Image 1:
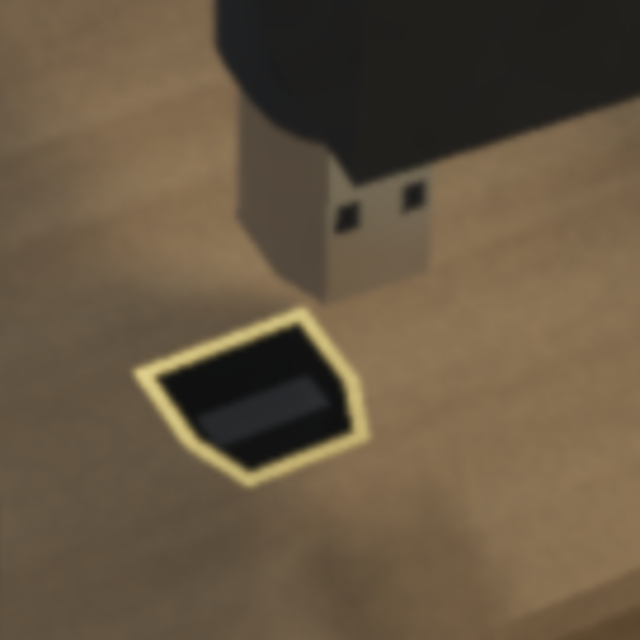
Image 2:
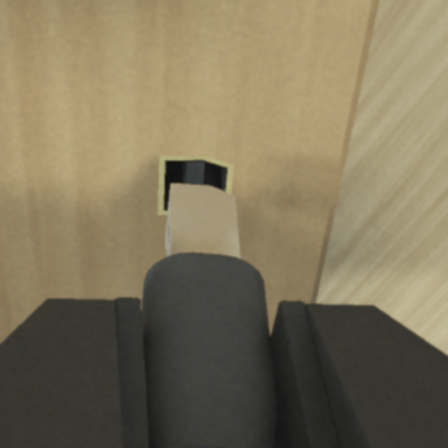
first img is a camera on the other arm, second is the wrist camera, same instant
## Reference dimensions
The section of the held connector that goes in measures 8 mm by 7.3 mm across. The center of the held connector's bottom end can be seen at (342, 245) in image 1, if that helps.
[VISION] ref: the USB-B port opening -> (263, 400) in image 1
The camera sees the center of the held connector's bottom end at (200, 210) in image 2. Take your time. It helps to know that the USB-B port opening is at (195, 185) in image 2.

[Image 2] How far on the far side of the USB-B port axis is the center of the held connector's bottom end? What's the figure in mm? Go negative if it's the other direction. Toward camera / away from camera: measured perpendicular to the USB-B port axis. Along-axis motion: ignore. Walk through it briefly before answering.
Image 2: tip at (200, 210), USB-B port at (195, 185)
Image 1: tip at (342, 245), USB-B port at (263, 400)
Let g be the gap along the axis, d the offset away from image 2's camera, and s the offset to the right in image 2
s ≈ 0.3 mm
In image 2 it looks 2.9 mm out along the axis: 0.67 g + 0.75 d = 2.9
In image 1 it looks 7.8 mm out along the axis: 0.66 g - 0.47 d - 0.58 s = 7.8
Solving: g = 9.1 mm, d = -4.2 mm
So: -4.2
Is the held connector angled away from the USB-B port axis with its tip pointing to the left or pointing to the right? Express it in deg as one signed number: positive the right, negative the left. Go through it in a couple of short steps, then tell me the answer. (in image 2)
Tip at (200, 210)
30 mm back along its center line: (207, 444)
If it were straight, that would be at (226, 445)
The difference has a component of 19.0 px to the left
At about 11.55 px/mm, that's 19.0 / 11.55 = 1.6 mm
Its rear end leans asin(1.6 / 30) = 3° that way, so its tip points to the right
So: 3
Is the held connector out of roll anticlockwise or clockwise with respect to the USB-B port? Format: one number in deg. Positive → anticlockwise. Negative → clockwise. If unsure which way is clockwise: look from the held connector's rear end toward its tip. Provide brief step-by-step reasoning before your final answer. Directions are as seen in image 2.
Across its tip, its midline runs from (168, 207) to (232, 212)
Matched to the USB-B port, that would run from (168, 209) to (232, 211)
So it's rolled about 3° clockwise
So: -3
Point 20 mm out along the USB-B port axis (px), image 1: (279, 117)
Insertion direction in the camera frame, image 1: [0.02, 0.76, 0.65]
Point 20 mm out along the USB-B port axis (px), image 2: (208, 308)
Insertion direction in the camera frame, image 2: [0.04, -0.64, 0.77]
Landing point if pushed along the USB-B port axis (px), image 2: (194, 159)
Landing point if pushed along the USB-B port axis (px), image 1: (333, 368)
